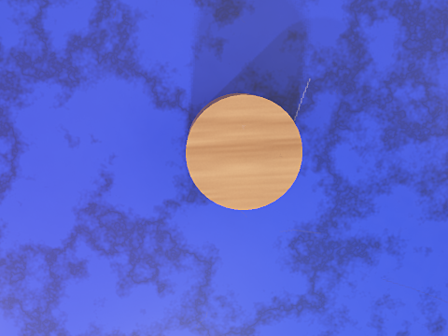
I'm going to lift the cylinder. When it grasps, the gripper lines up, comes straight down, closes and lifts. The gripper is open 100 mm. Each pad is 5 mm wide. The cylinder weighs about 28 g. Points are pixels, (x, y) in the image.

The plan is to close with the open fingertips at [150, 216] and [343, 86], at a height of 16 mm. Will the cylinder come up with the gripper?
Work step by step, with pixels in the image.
Way in: clear.
The fingers overlap it by 10 mm from their tips.
Width at the pads: 47 mm
Once gripped, the pads press on it head-on.
Weight: about 28 g
Center of mass: [241, 148], 2 mm horizontally from the middle of where it's gripped
The pads can hold that.
Answer: Yes.
